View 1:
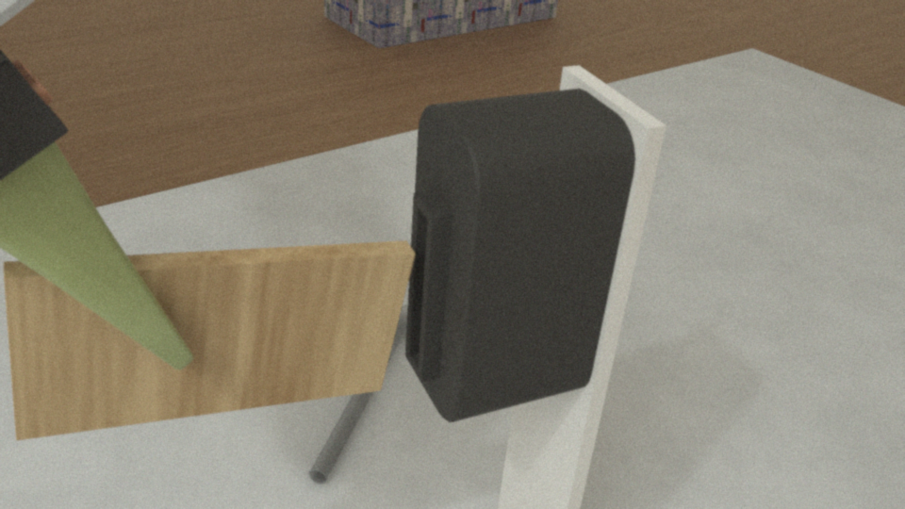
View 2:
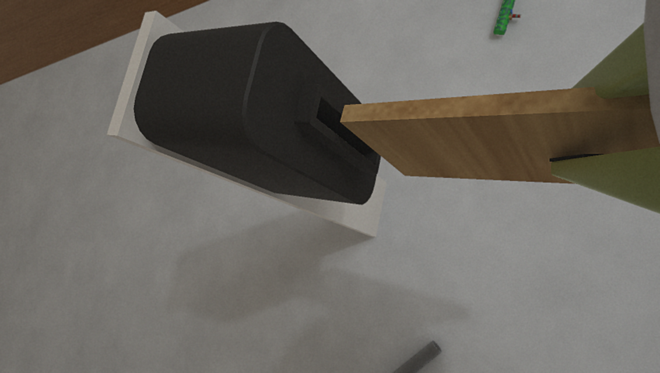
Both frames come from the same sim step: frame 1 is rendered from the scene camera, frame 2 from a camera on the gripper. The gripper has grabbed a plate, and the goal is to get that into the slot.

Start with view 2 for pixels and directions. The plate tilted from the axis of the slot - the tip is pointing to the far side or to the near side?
far side
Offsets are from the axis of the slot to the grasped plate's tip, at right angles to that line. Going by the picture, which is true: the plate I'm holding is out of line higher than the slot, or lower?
lower
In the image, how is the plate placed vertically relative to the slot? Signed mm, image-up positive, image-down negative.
-2.8 mm
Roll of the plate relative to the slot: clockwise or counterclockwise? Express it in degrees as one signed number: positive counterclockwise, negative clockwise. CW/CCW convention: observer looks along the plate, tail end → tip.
-4
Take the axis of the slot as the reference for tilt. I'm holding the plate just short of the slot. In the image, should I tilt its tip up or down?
Up
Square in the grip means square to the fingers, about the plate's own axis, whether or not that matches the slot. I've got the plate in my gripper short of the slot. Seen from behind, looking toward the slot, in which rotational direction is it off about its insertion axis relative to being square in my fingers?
Clockwise
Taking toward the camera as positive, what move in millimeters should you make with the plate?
7.7 mm
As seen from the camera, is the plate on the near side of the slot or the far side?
far
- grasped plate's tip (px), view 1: [393, 319]
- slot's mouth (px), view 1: [417, 291]
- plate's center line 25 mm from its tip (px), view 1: [309, 327]
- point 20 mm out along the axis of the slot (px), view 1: [350, 305]
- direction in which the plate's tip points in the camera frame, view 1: [0.89, -0.06, 0.45]
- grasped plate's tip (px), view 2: [377, 144]
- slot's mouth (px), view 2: [352, 135]
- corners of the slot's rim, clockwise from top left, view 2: [321, 96], [379, 149], [376, 165], [316, 117]
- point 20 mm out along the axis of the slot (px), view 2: [404, 138]
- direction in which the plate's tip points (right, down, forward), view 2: [-0.80, -0.06, 0.60]
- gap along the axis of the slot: 6.9 mm
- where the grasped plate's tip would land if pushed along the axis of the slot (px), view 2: [361, 143]
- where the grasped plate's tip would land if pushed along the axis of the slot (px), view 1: [416, 314]
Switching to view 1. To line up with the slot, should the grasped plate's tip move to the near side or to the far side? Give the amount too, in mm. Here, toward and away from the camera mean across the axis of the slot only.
5.3 mm to the near side
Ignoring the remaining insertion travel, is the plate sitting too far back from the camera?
Yes.
